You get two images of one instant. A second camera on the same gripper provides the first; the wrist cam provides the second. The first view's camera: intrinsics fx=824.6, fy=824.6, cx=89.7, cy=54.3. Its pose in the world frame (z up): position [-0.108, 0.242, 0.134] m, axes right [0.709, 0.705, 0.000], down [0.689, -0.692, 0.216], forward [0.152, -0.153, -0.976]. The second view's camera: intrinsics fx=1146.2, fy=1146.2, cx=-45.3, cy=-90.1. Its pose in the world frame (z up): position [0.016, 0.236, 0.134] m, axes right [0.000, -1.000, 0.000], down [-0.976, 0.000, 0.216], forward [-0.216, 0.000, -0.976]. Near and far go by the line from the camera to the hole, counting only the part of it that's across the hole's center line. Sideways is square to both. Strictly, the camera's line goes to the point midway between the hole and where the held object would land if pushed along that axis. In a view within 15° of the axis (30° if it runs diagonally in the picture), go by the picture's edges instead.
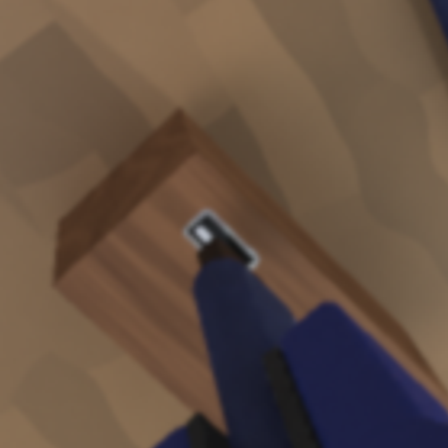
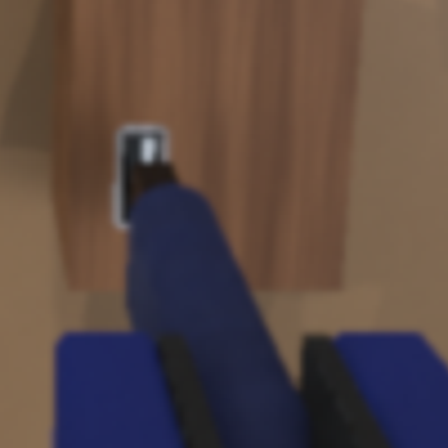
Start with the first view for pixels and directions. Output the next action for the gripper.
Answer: It's lined up and straight, so push it straight in.
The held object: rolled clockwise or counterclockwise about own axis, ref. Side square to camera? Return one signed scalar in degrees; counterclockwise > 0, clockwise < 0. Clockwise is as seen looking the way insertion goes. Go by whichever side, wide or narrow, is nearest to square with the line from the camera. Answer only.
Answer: 25.2
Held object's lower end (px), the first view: [230, 267]
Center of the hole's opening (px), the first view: [221, 245]
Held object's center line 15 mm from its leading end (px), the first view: [247, 315]
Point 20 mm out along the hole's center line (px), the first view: [242, 304]
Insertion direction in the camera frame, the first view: [0.00, -0.22, 0.98]
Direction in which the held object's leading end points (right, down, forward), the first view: [0.00, -0.22, 0.98]
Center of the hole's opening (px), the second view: [140, 178]
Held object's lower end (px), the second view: [150, 206]
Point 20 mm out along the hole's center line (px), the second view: [170, 260]
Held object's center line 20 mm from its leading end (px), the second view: [183, 299]
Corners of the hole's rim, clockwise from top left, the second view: [122, 131], [162, 131], [158, 223], [119, 223]
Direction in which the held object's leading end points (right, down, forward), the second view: [0.00, -0.22, 0.98]
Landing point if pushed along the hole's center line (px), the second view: [139, 177]
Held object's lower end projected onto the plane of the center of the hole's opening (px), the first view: [222, 245]
